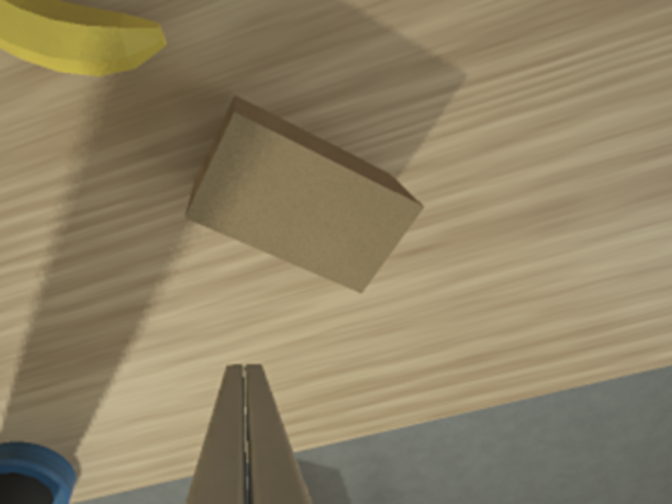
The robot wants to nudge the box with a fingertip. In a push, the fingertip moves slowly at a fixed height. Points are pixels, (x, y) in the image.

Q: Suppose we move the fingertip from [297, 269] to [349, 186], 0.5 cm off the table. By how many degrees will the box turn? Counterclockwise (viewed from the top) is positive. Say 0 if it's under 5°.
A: 44
